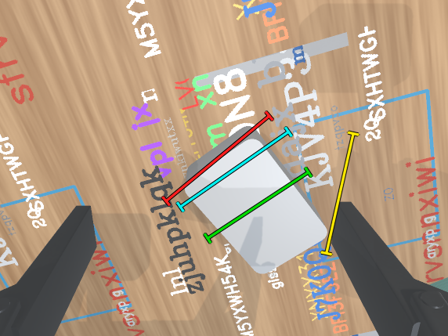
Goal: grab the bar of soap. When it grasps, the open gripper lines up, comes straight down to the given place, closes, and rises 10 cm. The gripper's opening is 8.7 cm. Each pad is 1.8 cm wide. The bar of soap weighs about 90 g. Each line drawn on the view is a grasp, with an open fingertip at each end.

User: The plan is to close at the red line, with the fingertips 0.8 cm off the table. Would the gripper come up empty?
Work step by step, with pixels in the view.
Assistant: Open fingertips: (166, 201) and (269, 115)
Way in: clear.
The fingers overlap it by 1.7 cm from their tips.
Width at the pads: 5.4 cm
Once gripped, the pads press on it head-on.
Weight: about 90 g
Center of mass: (255, 201), 3.8 cm horizontally from the middle of where it's gripped
The pads can hold that.
Answer: No.
